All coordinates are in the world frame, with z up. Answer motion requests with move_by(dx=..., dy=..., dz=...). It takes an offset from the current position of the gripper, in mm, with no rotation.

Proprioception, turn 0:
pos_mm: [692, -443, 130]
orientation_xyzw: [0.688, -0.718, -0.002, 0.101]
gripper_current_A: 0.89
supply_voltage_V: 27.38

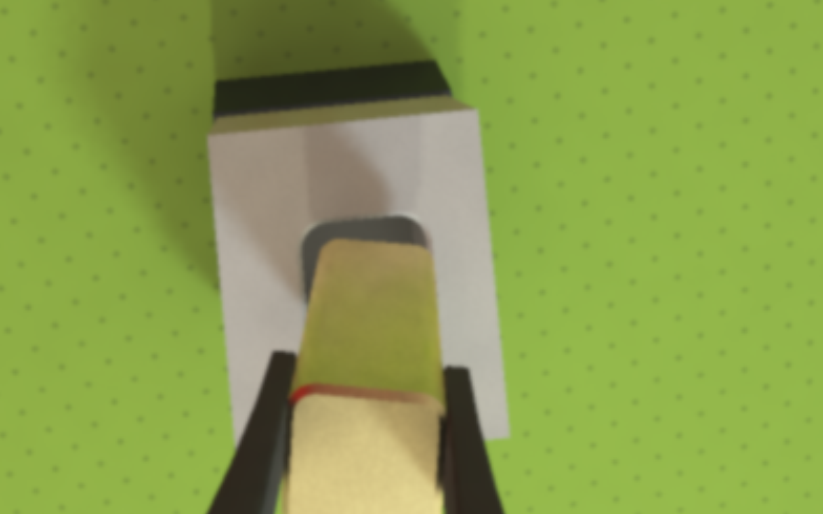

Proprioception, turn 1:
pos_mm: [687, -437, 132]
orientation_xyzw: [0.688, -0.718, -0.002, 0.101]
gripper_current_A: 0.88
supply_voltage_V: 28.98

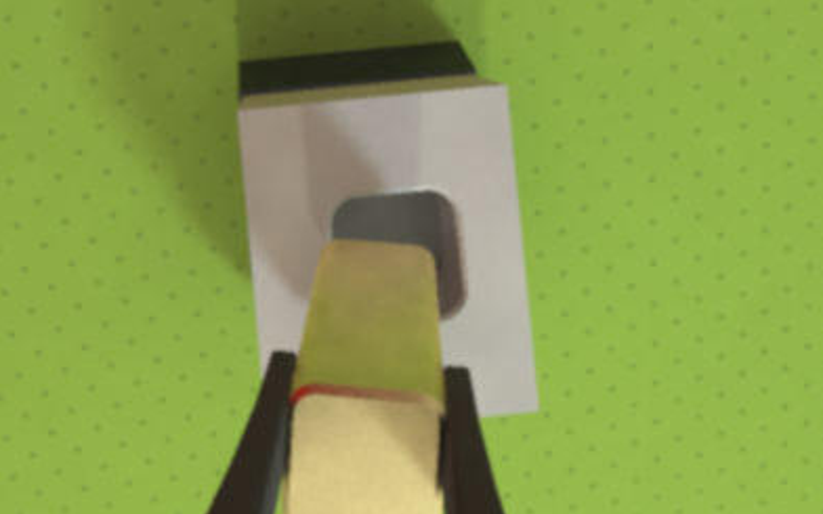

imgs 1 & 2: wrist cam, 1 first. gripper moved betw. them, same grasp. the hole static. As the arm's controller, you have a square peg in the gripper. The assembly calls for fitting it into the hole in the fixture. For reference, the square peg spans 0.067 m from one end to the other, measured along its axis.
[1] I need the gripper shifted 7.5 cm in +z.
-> move_by(dx=0, dy=0, dz=75)
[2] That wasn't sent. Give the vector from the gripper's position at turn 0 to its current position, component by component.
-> [-5, 6, 2]
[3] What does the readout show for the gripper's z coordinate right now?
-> 132 mm
